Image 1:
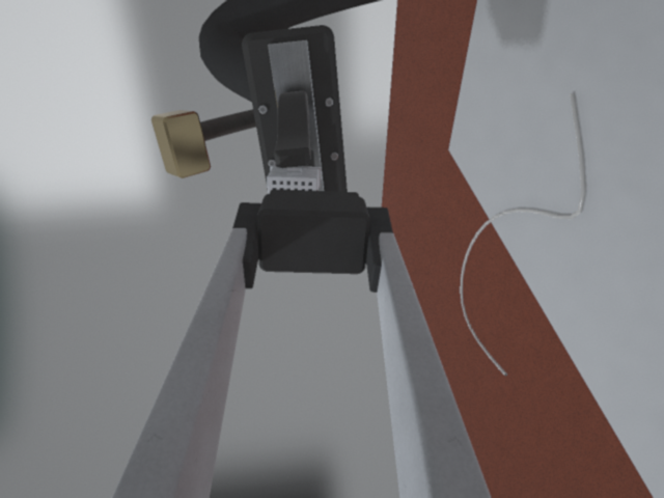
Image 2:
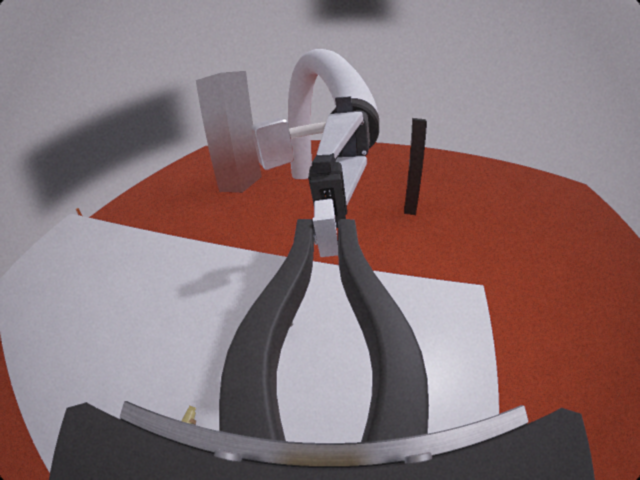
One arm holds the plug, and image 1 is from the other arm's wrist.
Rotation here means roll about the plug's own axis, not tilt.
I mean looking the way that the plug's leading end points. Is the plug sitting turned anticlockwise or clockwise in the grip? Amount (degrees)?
Anticlockwise, 7 degrees
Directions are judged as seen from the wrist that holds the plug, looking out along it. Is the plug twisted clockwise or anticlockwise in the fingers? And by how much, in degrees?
Anticlockwise, 7 degrees
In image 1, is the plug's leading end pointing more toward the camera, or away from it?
Toward
